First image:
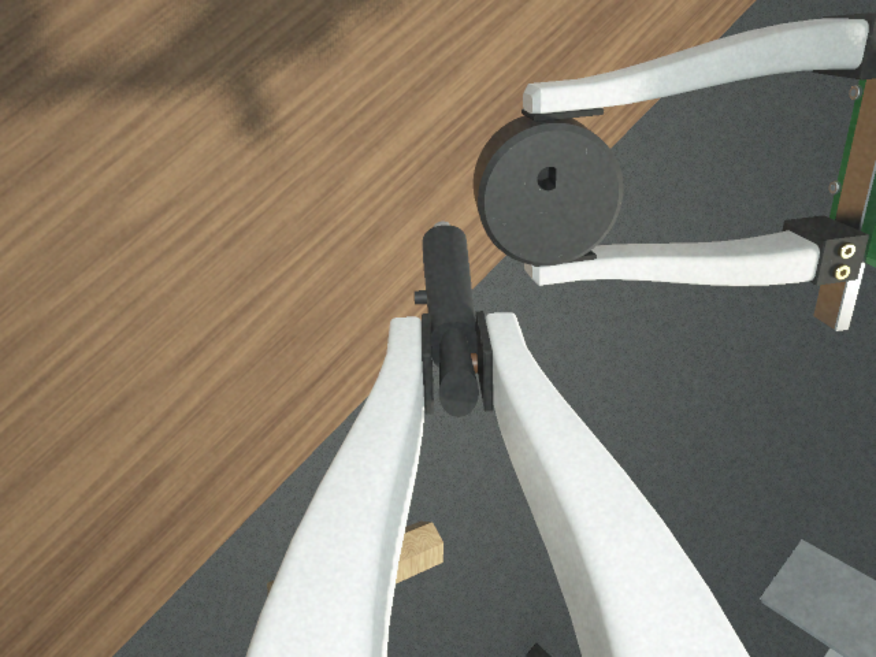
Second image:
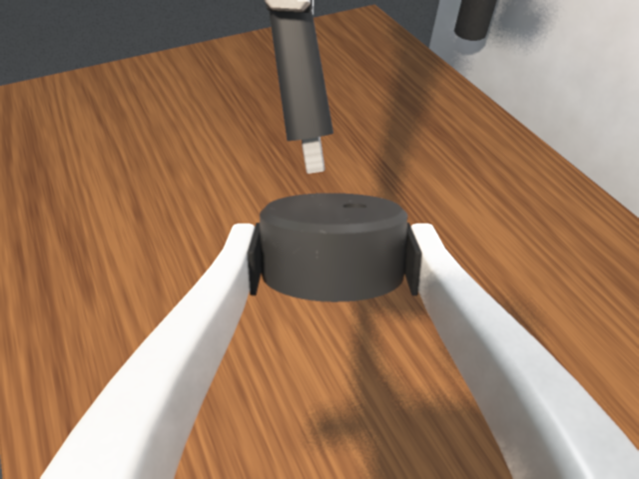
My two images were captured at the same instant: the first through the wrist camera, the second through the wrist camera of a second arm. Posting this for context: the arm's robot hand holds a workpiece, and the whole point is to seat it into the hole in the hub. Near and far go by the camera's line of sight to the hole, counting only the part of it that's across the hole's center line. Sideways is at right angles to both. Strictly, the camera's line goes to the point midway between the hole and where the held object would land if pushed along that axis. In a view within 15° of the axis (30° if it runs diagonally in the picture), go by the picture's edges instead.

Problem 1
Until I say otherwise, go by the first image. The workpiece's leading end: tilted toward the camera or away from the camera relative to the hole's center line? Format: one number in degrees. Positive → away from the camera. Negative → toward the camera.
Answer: -8.7

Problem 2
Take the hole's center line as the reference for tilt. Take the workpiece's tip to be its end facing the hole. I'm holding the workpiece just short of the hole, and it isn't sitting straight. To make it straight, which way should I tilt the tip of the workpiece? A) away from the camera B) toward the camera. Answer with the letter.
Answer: A

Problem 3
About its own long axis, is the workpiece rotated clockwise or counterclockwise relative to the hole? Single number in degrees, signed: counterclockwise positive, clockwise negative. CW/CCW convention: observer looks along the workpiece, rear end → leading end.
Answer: 0.0

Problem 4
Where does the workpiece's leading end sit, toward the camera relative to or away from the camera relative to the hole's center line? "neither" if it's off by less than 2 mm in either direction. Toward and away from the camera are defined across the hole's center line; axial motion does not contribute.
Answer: neither

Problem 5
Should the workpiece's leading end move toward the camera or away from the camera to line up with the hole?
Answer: toward
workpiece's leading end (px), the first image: (442, 231)
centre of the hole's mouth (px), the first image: (549, 178)
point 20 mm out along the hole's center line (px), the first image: (562, 197)
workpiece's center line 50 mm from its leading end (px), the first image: (452, 329)
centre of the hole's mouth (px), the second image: (354, 206)
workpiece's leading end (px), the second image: (315, 171)
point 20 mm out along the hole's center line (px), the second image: (356, 139)
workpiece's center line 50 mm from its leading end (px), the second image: (292, 25)
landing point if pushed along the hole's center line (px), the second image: (315, 185)
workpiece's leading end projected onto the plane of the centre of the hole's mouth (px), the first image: (442, 225)

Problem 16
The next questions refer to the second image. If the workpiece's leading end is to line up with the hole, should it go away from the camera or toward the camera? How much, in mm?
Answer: toward, 32.5 mm

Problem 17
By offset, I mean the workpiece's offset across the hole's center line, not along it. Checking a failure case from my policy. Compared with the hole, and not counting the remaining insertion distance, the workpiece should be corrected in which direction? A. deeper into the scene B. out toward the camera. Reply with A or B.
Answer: B

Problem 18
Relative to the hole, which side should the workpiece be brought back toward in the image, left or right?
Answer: Right
